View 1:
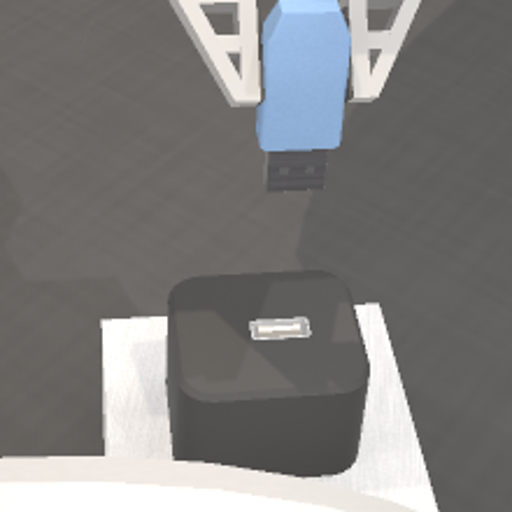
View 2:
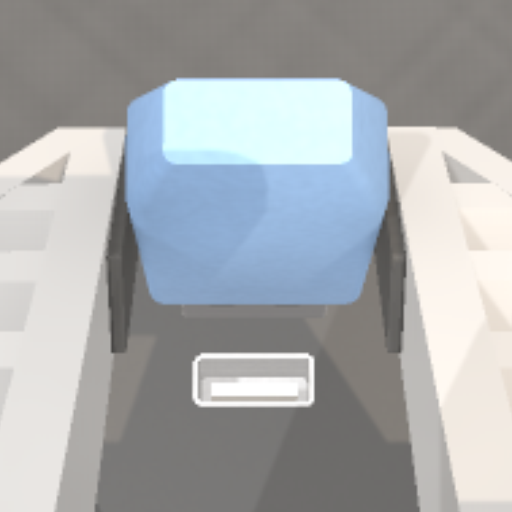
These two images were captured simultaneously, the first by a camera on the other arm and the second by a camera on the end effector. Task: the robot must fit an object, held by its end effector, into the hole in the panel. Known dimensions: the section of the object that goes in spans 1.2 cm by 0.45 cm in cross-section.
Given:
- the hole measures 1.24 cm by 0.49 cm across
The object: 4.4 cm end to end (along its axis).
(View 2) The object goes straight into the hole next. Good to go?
Yes. It's lined up and straight, so slide it straight in.
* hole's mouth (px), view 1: [280, 328]
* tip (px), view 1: [293, 184]
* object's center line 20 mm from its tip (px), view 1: [300, 107]
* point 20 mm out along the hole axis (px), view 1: [286, 263]
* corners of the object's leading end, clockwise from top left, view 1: [263, 178], [320, 176], [324, 190], [266, 193]
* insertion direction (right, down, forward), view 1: [-0.06, 0.83, 0.56]
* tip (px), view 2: [254, 292]
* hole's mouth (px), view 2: [254, 380]
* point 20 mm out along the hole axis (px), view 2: [254, 344]
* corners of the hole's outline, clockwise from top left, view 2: [198, 358], [310, 358], [310, 401], [197, 401]
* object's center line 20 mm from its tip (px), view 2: [255, 230]
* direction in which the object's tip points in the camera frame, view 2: [0.00, 0.27, 0.96]
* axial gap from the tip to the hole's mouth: 42.0 mm
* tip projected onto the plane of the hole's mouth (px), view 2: [254, 380]
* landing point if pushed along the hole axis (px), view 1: [280, 328]
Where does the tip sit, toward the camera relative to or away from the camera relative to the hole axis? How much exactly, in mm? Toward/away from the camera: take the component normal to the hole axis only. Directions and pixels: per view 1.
0.0 mm
